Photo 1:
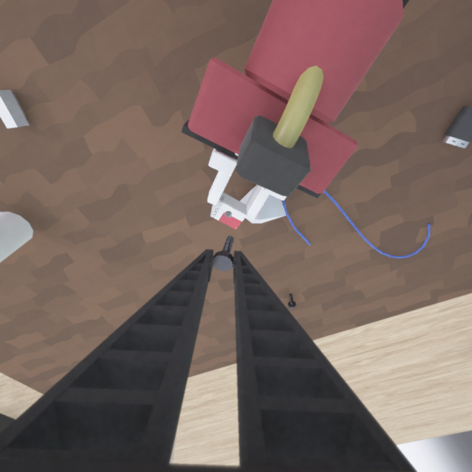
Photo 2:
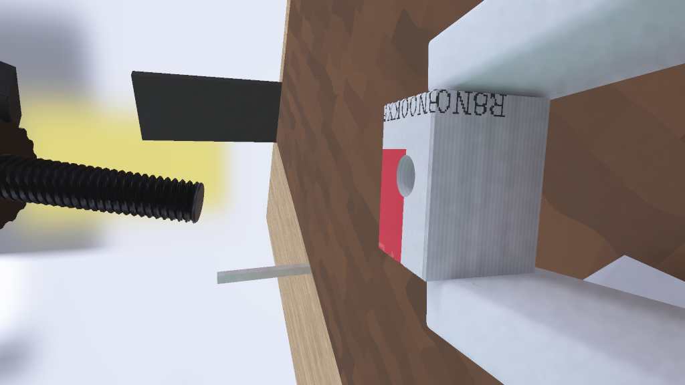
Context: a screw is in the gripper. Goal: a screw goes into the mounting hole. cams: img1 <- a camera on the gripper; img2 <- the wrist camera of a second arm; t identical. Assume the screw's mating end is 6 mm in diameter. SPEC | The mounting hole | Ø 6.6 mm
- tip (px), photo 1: (230, 238)
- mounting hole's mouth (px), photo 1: (228, 214)
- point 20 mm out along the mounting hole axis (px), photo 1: (227, 226)
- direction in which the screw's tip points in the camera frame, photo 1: [0.18, -0.56, 0.81]
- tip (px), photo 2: (199, 202)
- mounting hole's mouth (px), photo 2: (405, 176)
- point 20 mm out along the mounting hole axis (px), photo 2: (275, 174)
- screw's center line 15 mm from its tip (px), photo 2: (80, 186)
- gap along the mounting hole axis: 30 mm
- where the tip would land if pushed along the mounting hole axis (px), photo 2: (399, 201)
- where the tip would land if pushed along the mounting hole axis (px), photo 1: (231, 217)
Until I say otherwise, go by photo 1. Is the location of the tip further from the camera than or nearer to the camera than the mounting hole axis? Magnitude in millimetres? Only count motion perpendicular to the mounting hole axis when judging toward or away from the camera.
4 mm further
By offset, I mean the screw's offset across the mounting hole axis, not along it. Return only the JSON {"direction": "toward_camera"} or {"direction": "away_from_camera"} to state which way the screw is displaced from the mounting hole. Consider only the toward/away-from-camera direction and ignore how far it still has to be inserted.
{"direction": "away_from_camera"}
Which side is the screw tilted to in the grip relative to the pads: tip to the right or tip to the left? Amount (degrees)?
9° right
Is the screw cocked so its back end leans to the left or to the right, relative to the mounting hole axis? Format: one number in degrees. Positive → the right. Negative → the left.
-9
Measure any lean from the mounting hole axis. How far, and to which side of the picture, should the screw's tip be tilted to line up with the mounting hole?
9° to the left
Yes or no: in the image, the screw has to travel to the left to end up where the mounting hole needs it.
Yes
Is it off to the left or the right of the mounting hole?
right
